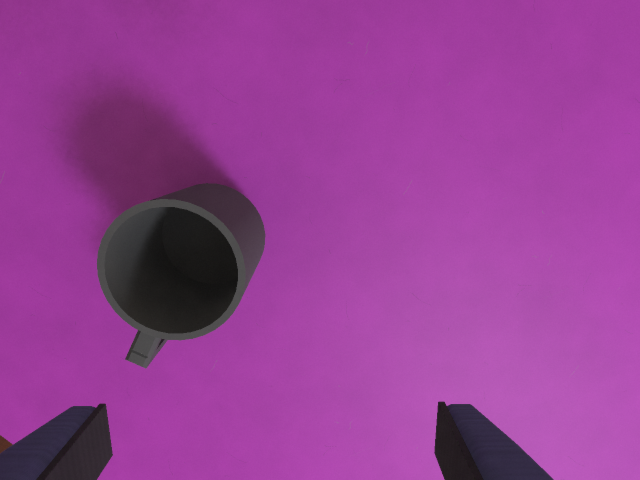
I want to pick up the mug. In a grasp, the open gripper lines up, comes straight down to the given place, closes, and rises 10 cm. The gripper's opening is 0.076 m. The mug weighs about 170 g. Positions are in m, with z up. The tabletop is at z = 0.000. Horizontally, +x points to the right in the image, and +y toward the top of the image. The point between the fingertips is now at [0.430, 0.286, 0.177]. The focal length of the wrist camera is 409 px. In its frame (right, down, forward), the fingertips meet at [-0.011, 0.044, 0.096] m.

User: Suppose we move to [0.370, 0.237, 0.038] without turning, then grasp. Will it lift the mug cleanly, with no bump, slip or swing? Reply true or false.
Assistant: true

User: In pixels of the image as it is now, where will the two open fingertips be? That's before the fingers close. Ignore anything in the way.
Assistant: [133, 342] and [263, 341]

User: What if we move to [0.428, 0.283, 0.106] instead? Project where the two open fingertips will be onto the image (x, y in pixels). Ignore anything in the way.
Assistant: [192, 316] and [380, 315]
